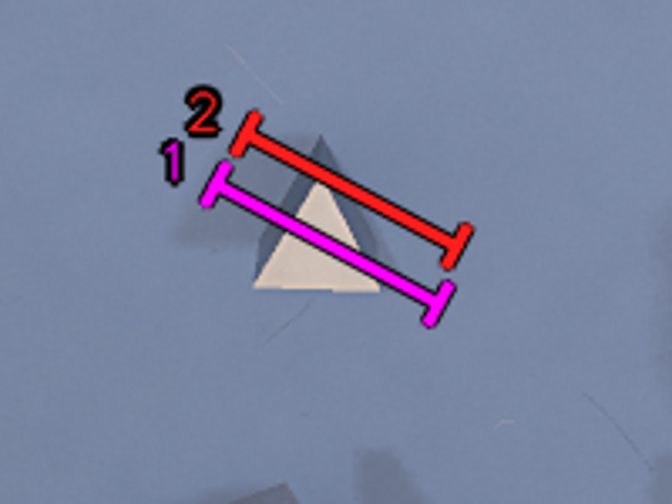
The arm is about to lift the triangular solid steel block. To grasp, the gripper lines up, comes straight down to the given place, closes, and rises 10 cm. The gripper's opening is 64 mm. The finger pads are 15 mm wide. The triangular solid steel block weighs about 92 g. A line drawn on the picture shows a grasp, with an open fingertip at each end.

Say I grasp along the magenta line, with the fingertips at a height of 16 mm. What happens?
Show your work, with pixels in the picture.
Open fingertips: [216, 184] and [438, 304]
Way in: clear.
The fingers overlap it by 9 mm from their tips.
Width at the pads: 27 mm
Once gripped, the pads press on it head-on.
Weight: about 92 g
Center of mass: [318, 228], 3 mm horizontally from the middle of where it's gripped
The pads can hold that.
Answer: It's held firmly, and lifts cleanly.
